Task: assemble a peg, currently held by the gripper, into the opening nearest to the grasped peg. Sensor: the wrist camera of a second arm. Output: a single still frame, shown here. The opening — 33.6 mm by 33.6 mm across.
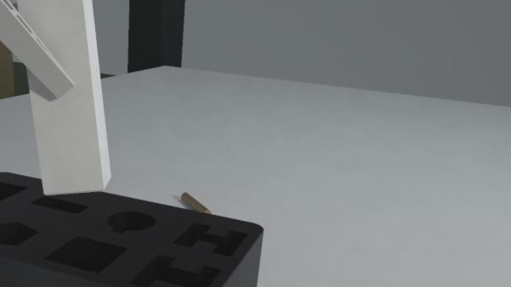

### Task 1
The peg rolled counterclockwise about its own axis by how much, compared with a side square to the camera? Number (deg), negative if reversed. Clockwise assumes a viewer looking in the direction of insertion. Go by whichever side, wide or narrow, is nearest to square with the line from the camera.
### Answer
-11
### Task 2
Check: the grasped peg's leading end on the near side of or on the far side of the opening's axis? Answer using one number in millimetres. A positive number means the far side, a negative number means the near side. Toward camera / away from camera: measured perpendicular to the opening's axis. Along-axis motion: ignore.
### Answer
2.7
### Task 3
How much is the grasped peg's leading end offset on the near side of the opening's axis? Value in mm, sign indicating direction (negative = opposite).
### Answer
-2.7
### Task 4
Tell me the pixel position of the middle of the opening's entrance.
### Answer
[86, 253]
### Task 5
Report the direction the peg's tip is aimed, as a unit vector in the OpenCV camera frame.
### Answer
[0.08, 0.97, 0.24]
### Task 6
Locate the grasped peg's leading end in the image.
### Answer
[79, 187]
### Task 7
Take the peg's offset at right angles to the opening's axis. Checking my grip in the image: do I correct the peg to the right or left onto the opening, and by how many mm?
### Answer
Right, 3.9 mm
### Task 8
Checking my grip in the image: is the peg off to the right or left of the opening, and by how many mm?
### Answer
Left, 3.9 mm
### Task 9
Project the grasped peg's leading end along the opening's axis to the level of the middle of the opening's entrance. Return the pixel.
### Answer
[79, 251]
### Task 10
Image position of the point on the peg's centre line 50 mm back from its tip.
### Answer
[67, 89]
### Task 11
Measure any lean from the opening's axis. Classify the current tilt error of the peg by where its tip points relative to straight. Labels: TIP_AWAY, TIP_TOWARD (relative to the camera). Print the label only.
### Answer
TIP_TOWARD
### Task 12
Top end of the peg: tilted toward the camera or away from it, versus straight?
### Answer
Away
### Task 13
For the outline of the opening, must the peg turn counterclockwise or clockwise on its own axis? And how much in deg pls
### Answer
clockwise, 23°
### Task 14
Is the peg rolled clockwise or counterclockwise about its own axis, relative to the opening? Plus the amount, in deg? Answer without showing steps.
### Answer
counterclockwise, 23°
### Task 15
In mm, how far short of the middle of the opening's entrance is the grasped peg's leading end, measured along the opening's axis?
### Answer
37.1 mm
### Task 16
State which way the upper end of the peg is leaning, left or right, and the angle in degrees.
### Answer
Left, 7 degrees
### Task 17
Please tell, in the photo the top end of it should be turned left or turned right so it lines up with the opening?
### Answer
right
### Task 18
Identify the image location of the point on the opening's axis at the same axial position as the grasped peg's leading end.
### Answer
[86, 188]
